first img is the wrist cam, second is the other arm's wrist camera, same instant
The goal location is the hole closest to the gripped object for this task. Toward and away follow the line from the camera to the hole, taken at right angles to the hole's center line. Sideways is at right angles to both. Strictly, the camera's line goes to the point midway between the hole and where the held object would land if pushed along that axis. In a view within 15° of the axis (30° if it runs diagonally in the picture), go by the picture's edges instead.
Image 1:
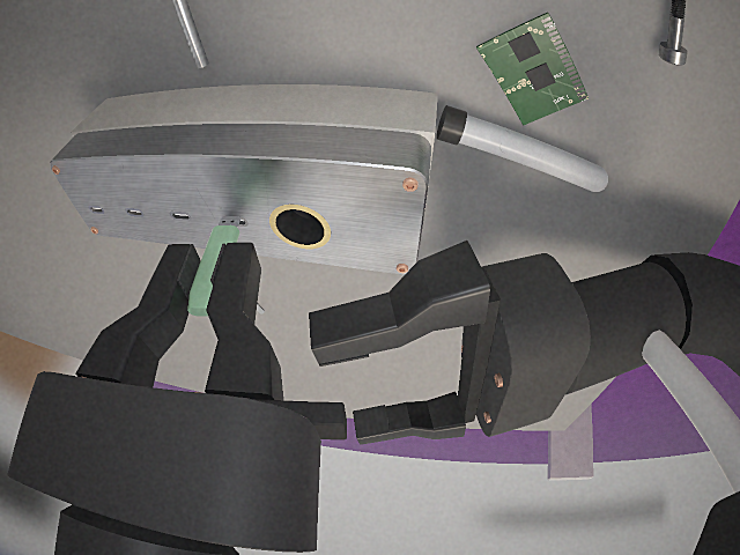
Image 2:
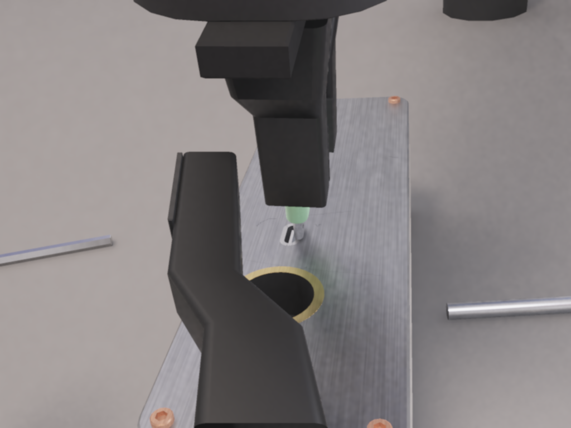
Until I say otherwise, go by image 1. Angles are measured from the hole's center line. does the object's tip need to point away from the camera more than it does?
no

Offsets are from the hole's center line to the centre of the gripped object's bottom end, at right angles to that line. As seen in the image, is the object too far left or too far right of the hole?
Too far left

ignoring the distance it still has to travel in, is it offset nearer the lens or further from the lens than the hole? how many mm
nearer the lens, 1.4 mm

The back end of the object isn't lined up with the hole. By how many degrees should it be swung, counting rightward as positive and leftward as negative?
-6.1°

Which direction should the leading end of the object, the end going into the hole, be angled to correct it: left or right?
right
